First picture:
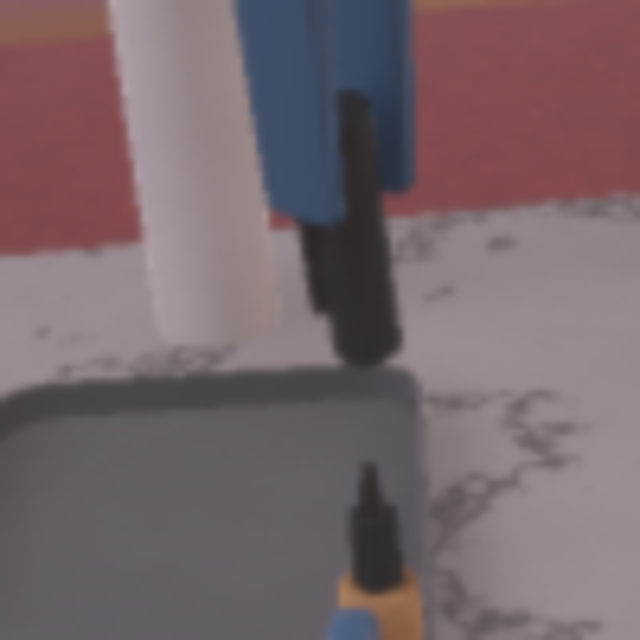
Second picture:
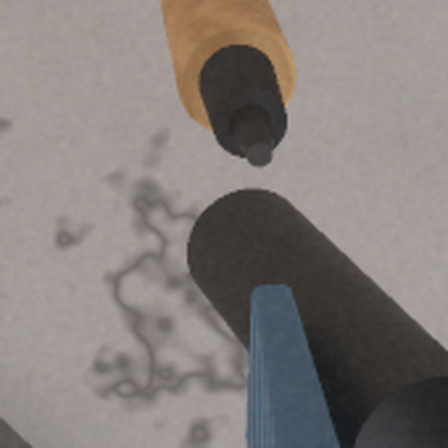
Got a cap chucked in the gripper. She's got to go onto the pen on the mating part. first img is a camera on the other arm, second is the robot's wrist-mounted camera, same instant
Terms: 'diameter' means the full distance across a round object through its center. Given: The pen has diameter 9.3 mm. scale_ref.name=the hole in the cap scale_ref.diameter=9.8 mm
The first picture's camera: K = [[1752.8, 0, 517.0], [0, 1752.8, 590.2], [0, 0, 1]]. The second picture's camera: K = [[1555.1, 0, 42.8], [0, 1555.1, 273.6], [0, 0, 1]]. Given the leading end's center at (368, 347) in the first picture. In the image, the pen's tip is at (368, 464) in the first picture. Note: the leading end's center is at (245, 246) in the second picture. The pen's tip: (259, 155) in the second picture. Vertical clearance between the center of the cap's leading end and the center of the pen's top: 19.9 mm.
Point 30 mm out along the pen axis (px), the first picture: (353, 298)
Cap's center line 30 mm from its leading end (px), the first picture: (343, 186)
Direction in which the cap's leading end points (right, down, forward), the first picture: [0.07, 0.73, 0.68]
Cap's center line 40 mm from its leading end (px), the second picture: (413, 433)
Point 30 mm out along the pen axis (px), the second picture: (299, 284)
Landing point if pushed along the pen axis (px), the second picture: (225, 165)
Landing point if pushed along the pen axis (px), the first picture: (377, 454)
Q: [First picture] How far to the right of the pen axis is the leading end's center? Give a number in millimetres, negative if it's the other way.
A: 1.7
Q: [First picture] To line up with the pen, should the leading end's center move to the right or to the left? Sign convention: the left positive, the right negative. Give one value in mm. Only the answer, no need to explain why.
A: 1.7
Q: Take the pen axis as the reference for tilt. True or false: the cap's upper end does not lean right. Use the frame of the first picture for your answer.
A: true
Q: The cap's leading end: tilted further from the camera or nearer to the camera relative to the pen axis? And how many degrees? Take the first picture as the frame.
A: Further, 12°
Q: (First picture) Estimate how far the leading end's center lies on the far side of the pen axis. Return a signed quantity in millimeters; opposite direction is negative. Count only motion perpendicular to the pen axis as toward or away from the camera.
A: 3.4
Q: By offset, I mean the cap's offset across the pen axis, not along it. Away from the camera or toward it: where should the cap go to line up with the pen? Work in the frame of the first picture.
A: Toward it
